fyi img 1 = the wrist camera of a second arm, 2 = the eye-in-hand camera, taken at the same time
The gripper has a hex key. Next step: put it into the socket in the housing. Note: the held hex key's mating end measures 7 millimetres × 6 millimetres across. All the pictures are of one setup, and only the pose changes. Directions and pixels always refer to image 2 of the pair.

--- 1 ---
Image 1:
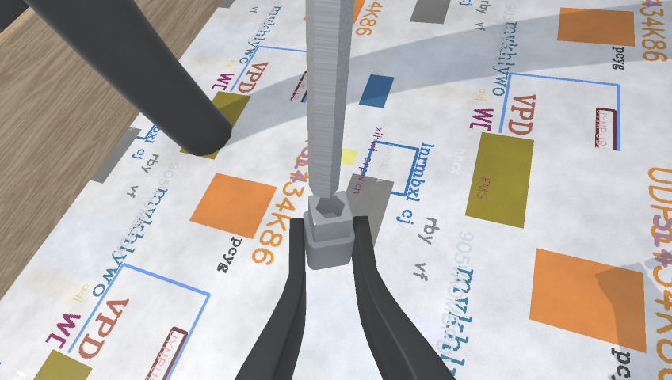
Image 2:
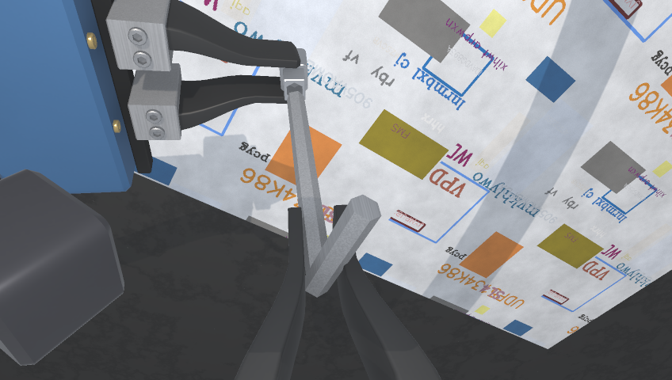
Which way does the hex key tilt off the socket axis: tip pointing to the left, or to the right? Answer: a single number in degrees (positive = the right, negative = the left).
-3

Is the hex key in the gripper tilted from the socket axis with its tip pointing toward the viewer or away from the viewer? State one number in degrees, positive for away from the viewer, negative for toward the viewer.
0

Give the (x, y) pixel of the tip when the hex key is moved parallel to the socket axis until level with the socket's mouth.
(294, 86)

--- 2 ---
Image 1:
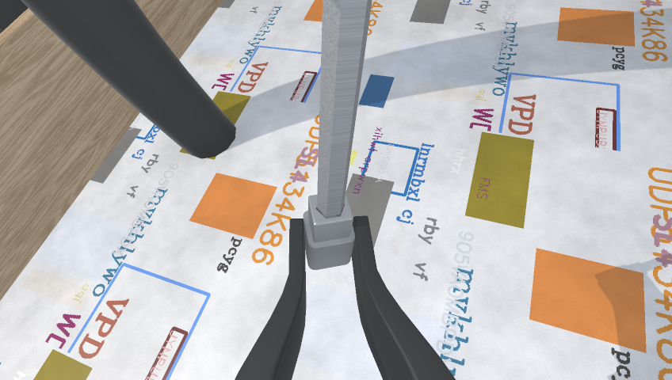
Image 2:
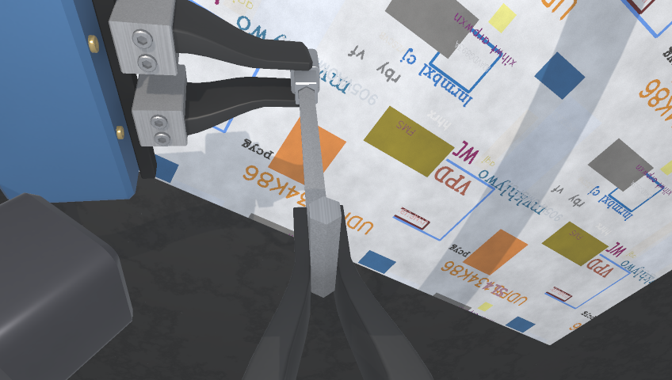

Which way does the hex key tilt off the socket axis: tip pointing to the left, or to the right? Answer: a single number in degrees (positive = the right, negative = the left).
0

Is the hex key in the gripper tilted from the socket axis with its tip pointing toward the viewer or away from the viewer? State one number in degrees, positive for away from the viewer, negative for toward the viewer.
0

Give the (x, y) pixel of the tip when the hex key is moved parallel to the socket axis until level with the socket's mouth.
(306, 94)

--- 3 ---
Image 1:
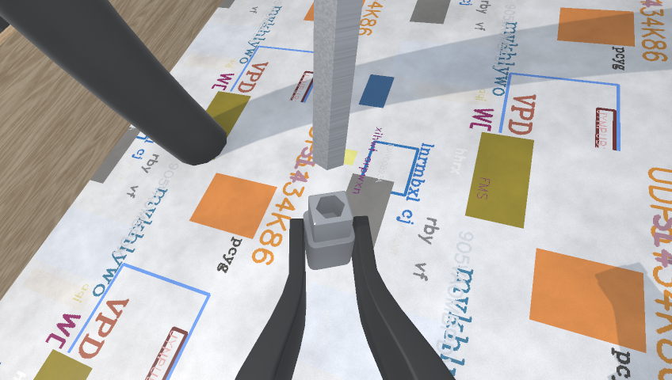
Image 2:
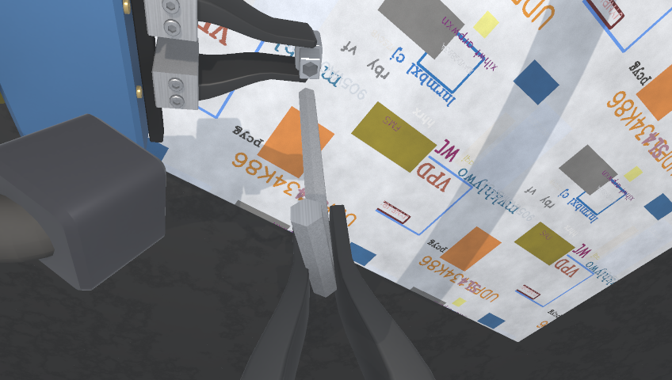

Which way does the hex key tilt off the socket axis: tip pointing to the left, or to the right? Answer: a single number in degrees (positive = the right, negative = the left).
0

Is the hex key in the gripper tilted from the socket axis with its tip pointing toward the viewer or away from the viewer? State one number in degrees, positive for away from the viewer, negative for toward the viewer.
0

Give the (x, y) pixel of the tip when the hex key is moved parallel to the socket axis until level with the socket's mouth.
(304, 65)

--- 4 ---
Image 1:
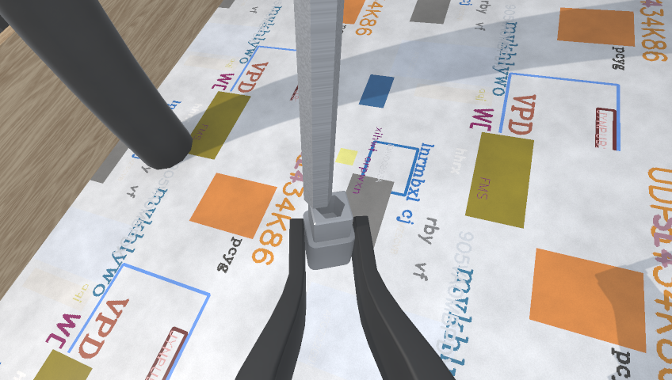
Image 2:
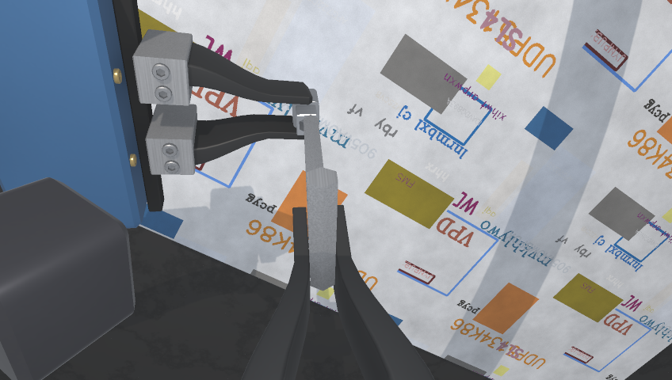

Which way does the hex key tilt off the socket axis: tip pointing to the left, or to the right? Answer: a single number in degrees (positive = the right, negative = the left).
1

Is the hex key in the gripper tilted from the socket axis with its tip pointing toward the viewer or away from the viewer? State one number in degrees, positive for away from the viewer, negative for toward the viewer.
1

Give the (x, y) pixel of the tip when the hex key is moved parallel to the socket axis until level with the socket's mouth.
(310, 119)
